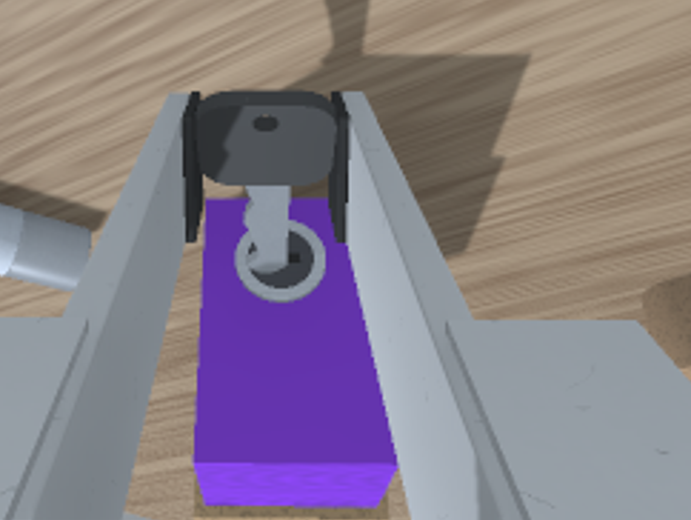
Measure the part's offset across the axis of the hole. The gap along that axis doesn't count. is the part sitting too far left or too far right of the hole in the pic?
too far left

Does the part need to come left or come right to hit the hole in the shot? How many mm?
Right, 3.0 mm

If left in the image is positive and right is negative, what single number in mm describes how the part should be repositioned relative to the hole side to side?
-3.0 mm

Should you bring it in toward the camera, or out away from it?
Out away from it

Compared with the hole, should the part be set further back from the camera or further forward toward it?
Further back
